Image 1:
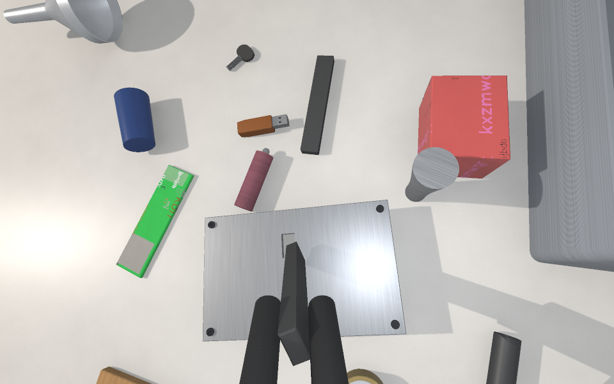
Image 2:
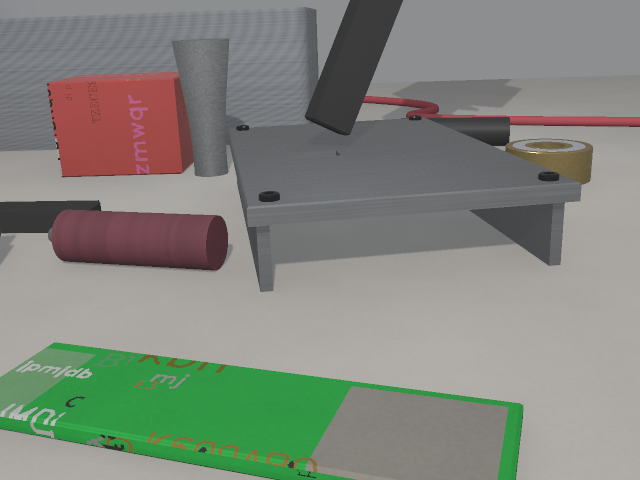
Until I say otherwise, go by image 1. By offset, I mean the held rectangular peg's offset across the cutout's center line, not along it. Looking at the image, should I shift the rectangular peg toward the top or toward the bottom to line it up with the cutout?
Shift it toward the top of the image.
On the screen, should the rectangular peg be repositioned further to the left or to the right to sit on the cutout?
It should be repositioned further to the left.
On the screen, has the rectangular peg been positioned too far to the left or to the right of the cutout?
It has been positioned too far to the right.
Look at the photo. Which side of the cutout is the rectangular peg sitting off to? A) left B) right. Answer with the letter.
B
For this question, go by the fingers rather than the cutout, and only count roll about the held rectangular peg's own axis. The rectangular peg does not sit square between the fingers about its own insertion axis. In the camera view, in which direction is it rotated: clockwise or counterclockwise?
Counterclockwise
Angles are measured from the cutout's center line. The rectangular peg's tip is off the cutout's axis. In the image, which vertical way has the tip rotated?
Up
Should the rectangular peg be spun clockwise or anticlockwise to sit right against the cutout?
clockwise
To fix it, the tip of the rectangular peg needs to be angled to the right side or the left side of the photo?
It needs to be angled to the right side.
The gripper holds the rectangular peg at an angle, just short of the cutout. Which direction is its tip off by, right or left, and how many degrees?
Left, 10 degrees
